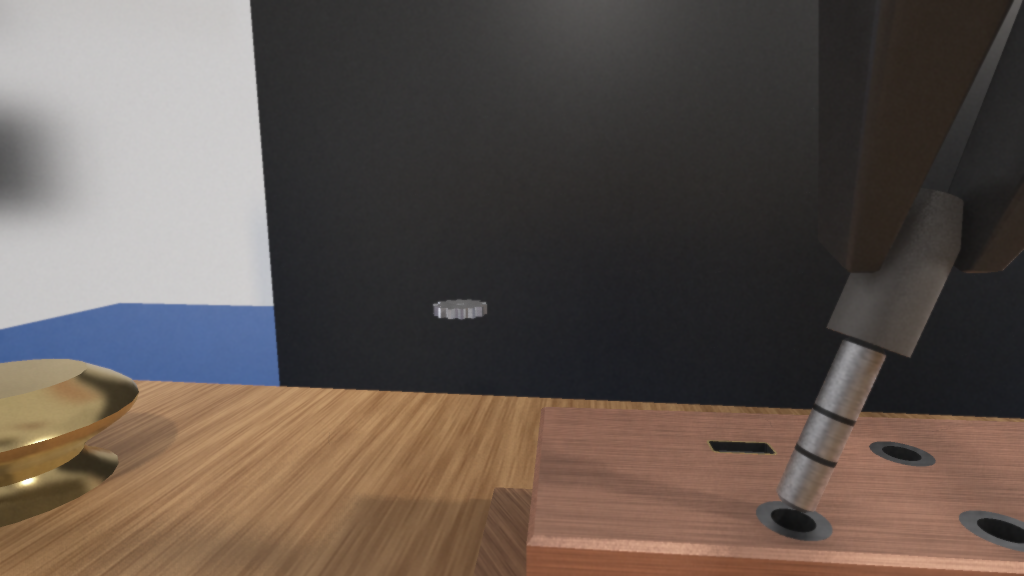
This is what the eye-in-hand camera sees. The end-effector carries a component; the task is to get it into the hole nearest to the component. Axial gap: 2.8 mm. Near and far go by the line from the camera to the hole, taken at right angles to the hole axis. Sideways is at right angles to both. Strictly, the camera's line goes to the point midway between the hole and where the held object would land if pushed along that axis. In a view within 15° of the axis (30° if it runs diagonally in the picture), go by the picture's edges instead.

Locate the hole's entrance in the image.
(793, 520)
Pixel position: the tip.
(792, 504)
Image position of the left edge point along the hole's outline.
(770, 514)
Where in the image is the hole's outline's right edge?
(816, 526)
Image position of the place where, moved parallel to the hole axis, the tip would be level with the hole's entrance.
(791, 519)
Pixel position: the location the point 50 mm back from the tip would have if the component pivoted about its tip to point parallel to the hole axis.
(818, 207)
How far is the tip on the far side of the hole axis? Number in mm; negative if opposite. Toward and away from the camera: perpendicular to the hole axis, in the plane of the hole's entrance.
0
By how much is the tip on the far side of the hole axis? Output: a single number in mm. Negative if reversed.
0
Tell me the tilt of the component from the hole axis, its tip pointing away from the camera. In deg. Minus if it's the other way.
-12
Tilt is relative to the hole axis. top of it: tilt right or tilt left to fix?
left
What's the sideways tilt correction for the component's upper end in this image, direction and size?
Left, 16°
